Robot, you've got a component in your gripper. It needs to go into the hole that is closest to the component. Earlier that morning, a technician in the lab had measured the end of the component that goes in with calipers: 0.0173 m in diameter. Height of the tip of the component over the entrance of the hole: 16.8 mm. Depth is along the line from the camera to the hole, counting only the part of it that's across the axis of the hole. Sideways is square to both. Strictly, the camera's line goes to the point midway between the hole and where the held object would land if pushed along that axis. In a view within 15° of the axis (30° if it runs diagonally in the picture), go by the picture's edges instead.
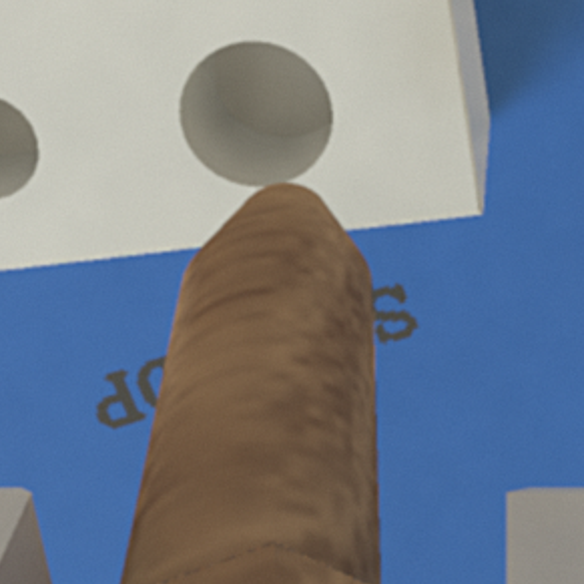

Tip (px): (284, 218)
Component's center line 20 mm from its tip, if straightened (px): (229, 339)
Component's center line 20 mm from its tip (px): (270, 378)
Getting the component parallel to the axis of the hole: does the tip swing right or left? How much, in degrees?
13 degrees right
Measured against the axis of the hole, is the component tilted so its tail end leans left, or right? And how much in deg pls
13 degrees right
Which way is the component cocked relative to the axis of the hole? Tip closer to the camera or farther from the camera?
Closer
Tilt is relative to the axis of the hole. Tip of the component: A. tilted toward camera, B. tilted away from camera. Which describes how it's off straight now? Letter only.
A
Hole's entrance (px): (256, 114)
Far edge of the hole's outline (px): (222, 178)
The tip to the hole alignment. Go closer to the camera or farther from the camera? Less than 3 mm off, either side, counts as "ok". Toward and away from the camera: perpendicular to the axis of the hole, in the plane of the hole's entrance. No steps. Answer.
ok
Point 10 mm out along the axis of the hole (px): (232, 152)
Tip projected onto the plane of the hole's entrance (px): (316, 147)
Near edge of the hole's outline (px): (290, 50)
